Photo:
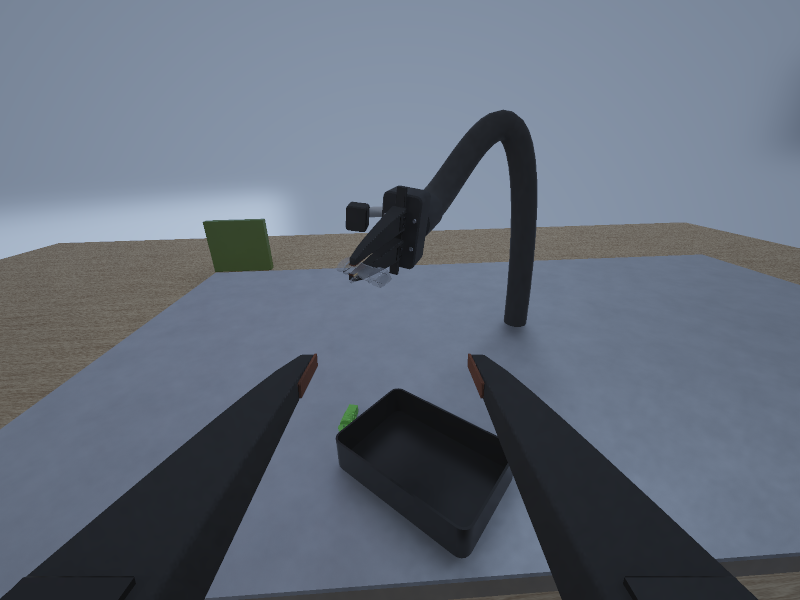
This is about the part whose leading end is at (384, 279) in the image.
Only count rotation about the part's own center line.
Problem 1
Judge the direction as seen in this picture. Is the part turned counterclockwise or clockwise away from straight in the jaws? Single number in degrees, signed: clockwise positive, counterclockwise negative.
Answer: -24
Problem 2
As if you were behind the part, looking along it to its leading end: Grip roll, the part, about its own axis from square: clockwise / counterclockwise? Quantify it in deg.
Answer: Clockwise, 24 degrees
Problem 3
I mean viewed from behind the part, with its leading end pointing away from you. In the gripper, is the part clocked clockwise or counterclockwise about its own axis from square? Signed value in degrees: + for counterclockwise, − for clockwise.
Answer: -24
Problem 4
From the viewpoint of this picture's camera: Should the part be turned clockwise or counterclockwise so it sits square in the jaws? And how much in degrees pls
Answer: Clockwise, 24 degrees
